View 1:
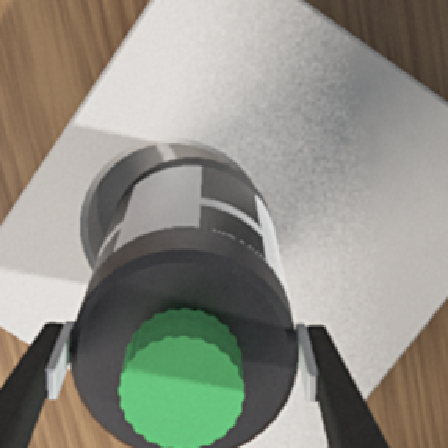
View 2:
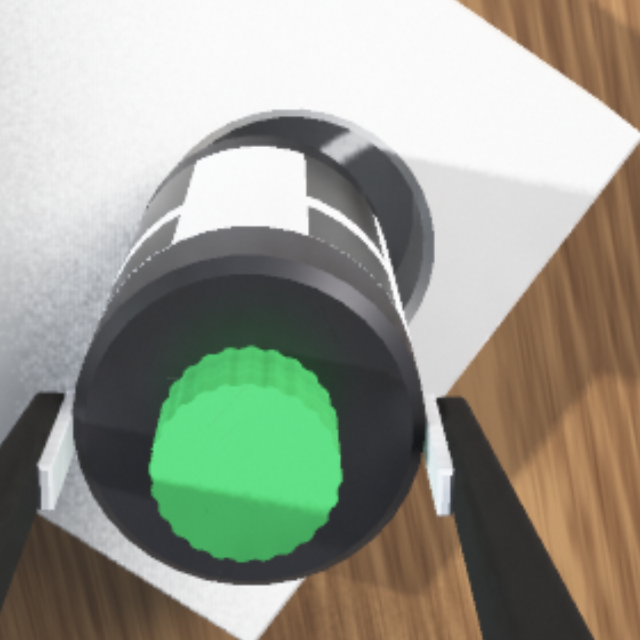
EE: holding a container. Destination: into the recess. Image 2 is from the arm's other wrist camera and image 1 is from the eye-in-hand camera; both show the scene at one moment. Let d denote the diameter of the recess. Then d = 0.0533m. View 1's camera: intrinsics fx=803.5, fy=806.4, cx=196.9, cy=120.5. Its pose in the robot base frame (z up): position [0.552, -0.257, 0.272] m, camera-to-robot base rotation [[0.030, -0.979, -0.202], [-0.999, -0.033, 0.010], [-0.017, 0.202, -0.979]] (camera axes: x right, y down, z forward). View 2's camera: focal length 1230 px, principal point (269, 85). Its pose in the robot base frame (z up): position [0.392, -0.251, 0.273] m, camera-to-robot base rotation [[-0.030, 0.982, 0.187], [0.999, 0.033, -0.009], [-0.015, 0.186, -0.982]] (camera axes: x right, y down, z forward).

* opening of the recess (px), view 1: (172, 229)
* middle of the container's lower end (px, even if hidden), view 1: (192, 233)
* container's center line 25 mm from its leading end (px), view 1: (190, 265)
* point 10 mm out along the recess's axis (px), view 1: (170, 240)
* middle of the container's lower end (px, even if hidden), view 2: (260, 253)
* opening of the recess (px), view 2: (291, 248)
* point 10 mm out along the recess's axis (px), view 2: (291, 264)
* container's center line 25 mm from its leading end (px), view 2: (257, 296)
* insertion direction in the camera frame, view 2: [0.02, -0.19, 0.98]
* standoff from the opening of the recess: 3.4 mm
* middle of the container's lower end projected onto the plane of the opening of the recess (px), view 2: (260, 247)
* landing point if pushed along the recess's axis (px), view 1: (192, 229)
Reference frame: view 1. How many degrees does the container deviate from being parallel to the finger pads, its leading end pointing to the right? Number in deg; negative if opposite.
0
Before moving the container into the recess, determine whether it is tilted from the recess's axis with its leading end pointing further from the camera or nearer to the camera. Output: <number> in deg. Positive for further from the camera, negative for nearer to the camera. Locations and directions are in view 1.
-1
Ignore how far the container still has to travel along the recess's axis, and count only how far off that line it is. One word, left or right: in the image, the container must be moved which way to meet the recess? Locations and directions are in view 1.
left
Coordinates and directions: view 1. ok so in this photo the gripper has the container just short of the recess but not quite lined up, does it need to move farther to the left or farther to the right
farther to the left
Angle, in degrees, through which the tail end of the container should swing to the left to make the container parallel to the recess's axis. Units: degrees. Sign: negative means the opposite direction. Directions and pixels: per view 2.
0
